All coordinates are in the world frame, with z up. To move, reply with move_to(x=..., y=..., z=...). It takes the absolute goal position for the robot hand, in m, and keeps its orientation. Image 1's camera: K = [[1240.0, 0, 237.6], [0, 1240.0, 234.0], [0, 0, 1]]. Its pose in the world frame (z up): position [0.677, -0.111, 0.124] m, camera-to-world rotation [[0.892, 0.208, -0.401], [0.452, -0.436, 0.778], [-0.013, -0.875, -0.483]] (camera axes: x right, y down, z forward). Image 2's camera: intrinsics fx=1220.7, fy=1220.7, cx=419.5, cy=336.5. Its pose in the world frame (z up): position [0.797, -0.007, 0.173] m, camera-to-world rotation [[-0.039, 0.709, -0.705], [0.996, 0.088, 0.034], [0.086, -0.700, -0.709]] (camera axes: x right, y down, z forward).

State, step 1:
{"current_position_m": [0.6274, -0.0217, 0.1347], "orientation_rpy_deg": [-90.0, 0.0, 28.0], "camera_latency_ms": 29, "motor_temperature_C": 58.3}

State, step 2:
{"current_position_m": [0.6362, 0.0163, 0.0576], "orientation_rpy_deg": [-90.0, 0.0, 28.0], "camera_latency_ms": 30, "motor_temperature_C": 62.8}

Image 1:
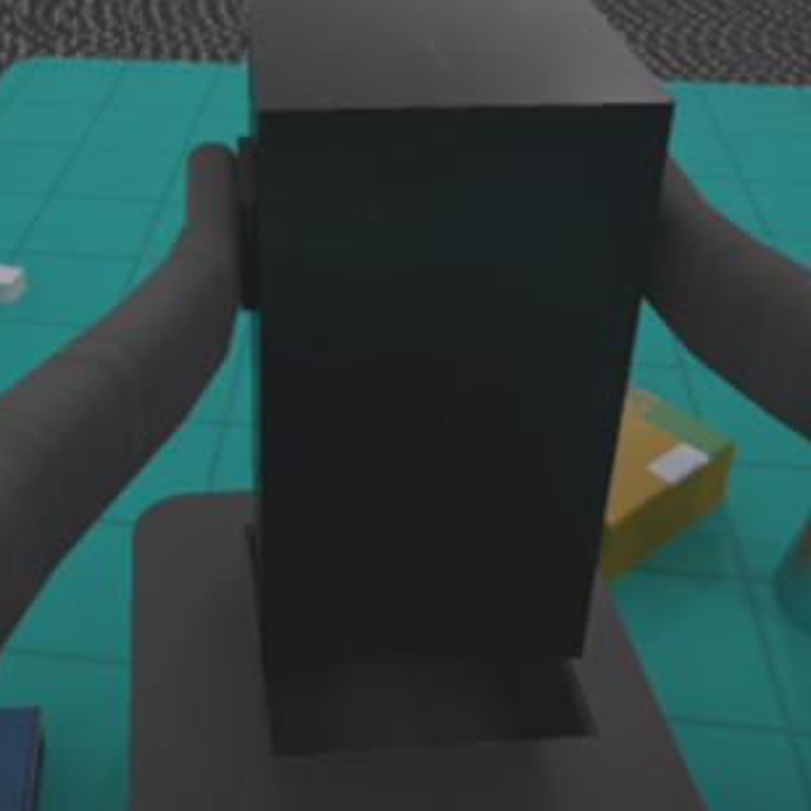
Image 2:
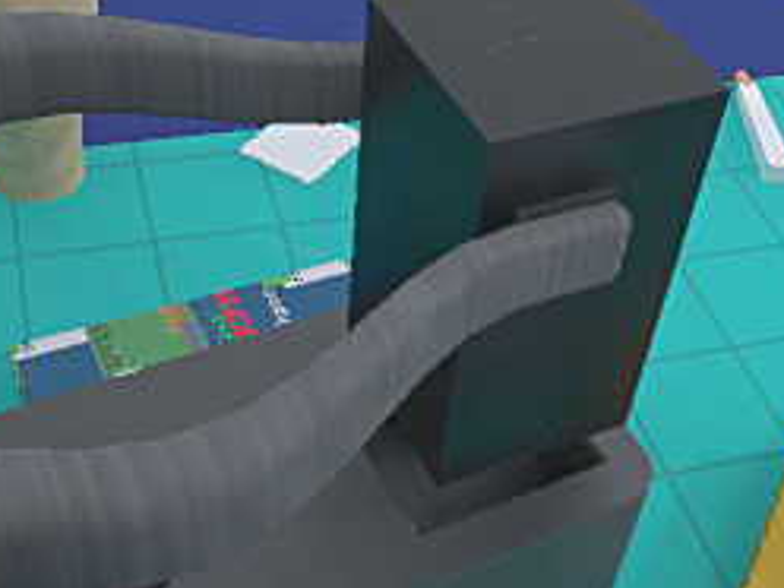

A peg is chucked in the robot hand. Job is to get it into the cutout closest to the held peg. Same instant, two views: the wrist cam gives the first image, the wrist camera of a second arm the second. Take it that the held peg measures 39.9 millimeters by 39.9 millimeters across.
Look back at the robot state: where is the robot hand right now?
[0.6362, 0.0163, 0.0576]
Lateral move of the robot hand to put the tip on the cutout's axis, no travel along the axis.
move_to(x=0.6382, y=0.0133, z=0.0576)
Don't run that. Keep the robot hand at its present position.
move_to(x=0.6362, y=0.0163, z=0.0576)
